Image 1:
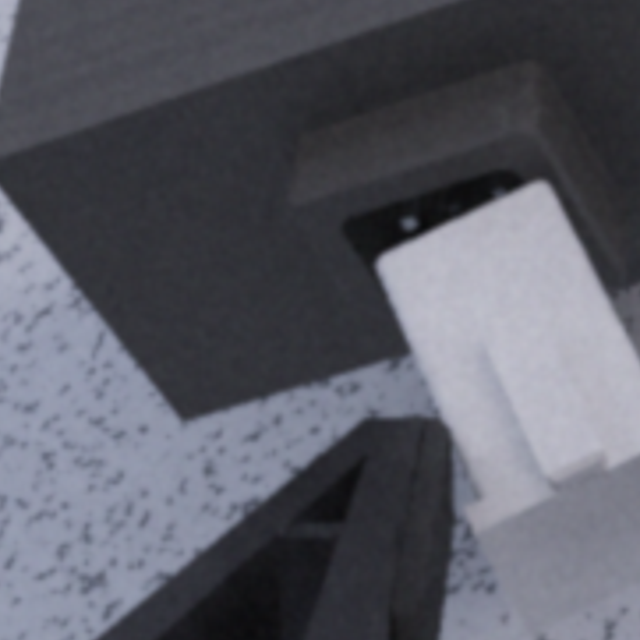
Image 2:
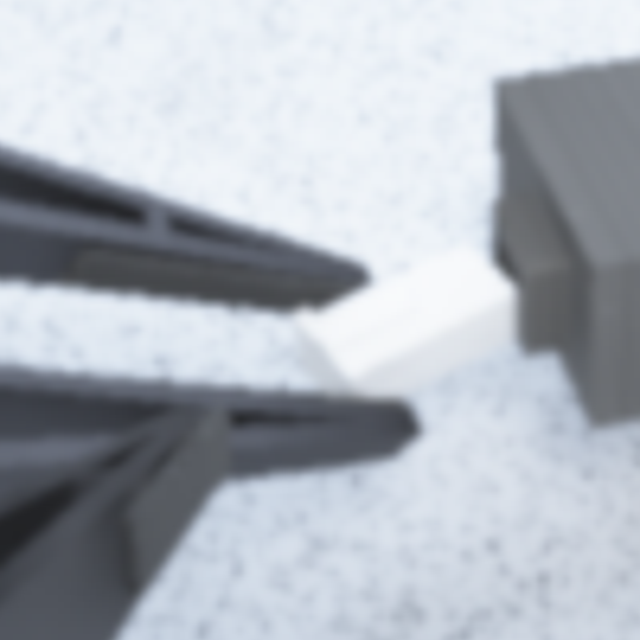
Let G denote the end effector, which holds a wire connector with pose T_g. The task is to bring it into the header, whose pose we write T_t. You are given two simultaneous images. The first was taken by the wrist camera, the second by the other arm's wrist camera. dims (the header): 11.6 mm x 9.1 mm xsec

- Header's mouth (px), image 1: [457, 245]
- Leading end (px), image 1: [482, 266]
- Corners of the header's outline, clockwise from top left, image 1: [334, 221], [513, 164], [578, 269], [404, 323]
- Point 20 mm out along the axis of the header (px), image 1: [436, 496]
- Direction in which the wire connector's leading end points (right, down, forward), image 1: [-0.31, -0.65, 0.70]
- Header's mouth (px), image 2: [505, 278]
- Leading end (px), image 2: [491, 290]
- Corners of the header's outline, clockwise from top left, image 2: [492, 221], [518, 275], [519, 335], [494, 281]
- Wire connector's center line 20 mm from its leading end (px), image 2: [353, 359]
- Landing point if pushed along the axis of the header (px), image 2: [509, 286]
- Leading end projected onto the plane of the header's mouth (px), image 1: [484, 238]

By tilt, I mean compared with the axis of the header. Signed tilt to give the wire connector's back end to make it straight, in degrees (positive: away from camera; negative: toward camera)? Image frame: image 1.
+7°

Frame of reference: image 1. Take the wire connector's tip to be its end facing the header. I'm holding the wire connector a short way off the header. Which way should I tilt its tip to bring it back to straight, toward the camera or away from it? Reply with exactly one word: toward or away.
toward

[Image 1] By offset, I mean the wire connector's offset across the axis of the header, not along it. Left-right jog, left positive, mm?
1.6 mm

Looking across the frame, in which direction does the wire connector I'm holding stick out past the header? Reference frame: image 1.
To the right.

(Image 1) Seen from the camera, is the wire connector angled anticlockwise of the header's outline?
No

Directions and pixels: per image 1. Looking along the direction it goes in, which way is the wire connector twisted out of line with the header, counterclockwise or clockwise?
It's twisted 6° clockwise out of line.

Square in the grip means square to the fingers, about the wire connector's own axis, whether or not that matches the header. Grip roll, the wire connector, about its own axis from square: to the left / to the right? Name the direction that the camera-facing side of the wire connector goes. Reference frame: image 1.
Left

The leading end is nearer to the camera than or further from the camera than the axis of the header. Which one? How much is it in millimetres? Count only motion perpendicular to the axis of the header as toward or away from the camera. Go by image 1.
Nearer, 0.7 mm

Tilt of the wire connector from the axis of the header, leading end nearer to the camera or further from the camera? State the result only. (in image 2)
Further
